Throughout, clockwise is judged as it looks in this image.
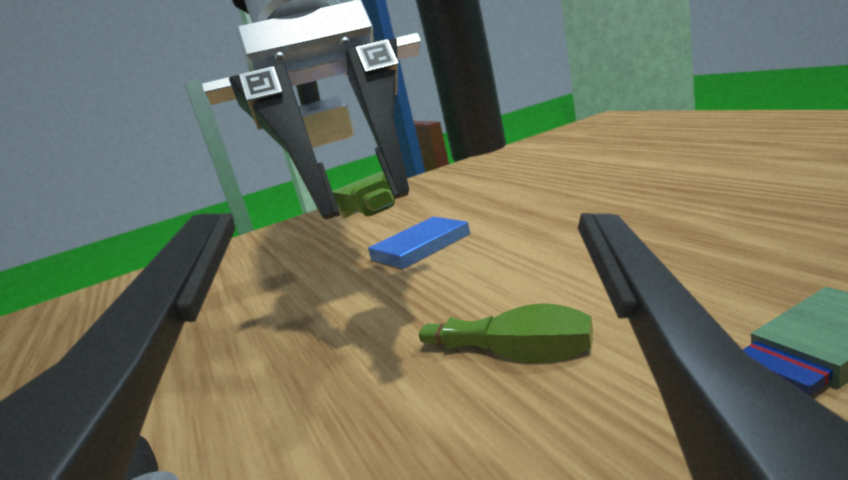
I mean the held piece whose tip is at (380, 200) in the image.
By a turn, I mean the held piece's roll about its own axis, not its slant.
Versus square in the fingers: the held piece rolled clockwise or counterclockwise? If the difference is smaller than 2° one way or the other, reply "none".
Counterclockwise
